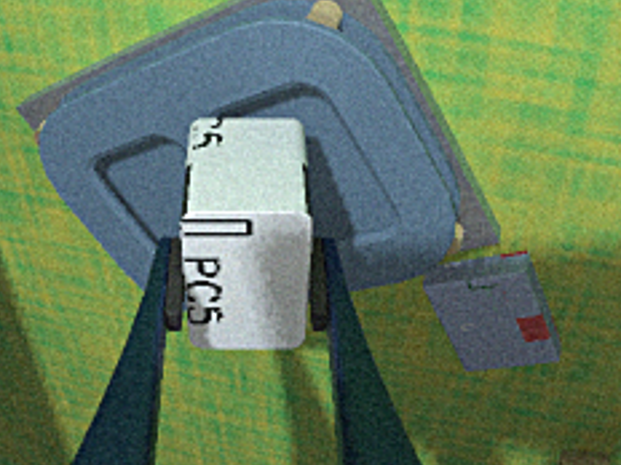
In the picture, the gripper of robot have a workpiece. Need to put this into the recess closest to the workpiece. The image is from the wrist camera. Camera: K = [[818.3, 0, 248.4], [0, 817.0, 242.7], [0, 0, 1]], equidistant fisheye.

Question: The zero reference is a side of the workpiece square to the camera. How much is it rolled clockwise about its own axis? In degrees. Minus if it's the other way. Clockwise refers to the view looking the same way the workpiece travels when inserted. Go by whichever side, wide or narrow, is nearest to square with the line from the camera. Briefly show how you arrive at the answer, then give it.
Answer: Across its leading end, its midline runs from (192, 188) to (301, 188)
Square to the camera, that would run from (192, 188) to (301, 188)
So it's rolled about 0°
So: 0

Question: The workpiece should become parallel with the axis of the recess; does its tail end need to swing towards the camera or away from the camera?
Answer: Away

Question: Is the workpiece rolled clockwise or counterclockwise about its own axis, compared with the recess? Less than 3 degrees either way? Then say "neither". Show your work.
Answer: Across its leading end, its midline runs from (192, 188) to (301, 188)
Matched to the recess, that would run from (202, 210) to (293, 164)
So it's rolled about 33° clockwise
So: Clockwise

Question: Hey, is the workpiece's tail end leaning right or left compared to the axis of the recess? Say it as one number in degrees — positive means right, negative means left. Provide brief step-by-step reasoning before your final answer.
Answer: Leading end at (247, 188)
20 mm back along its center line: (246, 270)
If it were straight, that would be at (206, 271)
The difference has a component of 36.6 px right
At about 6.6 px/mm, that's 36.6 / 6.6 = 5.5 mm
Its tail end leans asin(5.5 / 20) = 16° that way, so its leading end points left
So: +16

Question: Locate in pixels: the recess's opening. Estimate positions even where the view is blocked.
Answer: (304, 175)

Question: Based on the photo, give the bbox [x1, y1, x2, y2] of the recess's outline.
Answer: [203, 82, 401, 253]

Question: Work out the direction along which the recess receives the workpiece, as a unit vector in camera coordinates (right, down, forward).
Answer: [0.31, -0.68, 0.66]

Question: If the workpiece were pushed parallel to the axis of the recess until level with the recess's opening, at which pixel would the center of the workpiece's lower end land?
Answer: (259, 163)
